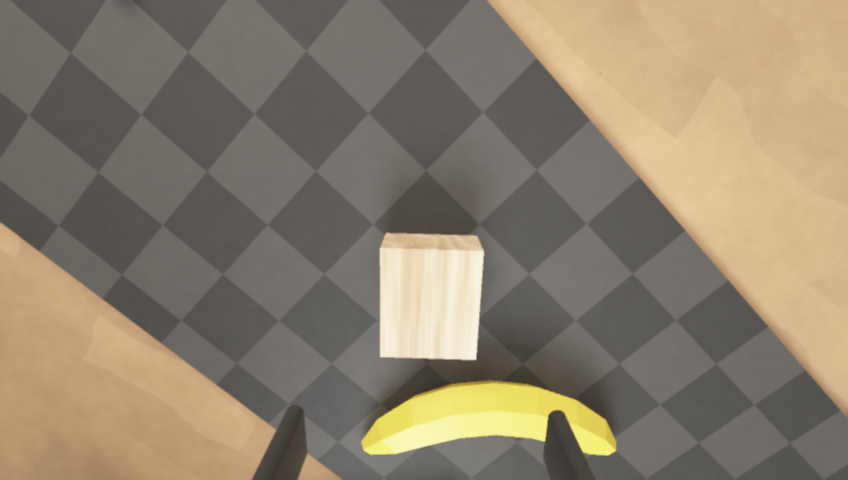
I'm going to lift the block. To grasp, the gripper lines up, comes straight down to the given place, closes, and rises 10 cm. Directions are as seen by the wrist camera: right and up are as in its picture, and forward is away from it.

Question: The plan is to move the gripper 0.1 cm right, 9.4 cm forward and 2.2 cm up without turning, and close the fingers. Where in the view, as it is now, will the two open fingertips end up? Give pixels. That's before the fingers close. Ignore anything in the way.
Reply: [362, 299] and [489, 301]

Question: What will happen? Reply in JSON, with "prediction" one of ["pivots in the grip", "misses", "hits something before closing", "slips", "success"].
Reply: {"prediction": "success"}

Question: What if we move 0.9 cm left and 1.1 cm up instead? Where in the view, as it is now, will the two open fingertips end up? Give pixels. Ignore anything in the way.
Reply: [275, 390] and [512, 394]

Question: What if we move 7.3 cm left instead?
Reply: [42, 429] and [278, 433]
